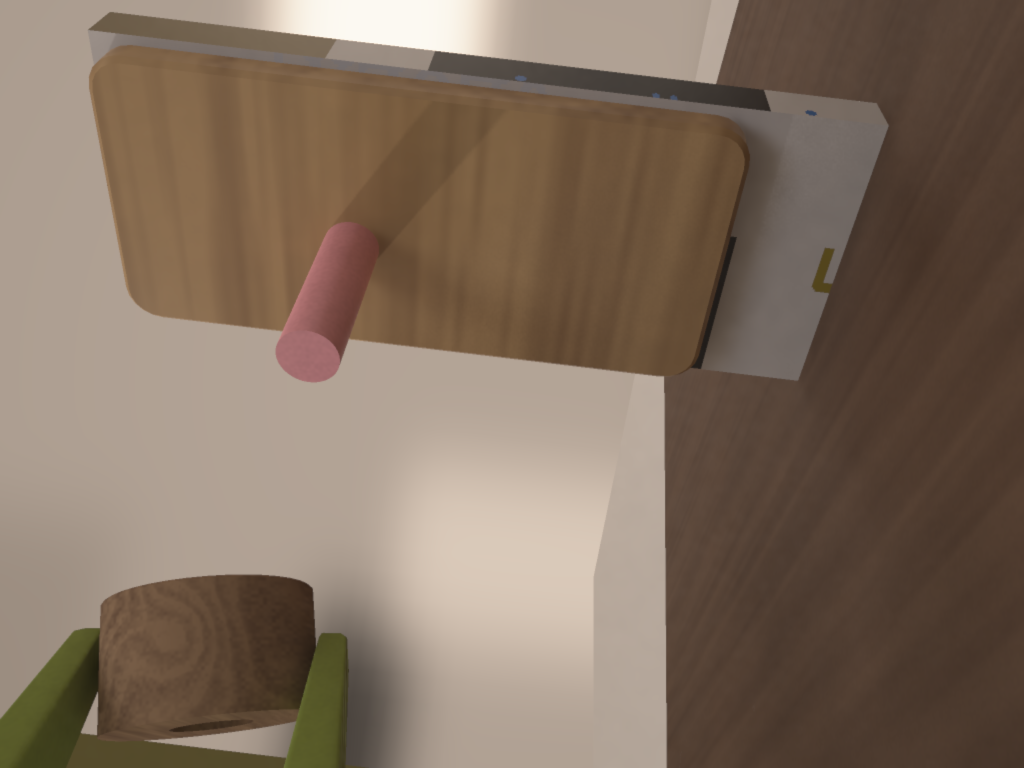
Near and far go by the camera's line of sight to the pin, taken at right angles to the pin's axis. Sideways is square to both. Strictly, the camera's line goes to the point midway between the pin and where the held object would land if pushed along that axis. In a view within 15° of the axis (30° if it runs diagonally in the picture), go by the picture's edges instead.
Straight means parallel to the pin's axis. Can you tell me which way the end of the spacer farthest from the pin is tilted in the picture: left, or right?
Right

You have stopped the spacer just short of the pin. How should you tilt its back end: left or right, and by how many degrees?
Left, 22°

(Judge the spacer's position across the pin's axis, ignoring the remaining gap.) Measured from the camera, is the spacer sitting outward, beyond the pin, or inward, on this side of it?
Outward

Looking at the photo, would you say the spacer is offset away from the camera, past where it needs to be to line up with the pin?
Yes

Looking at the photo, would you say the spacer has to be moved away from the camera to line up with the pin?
No

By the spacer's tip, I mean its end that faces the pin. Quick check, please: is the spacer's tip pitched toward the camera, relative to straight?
Yes
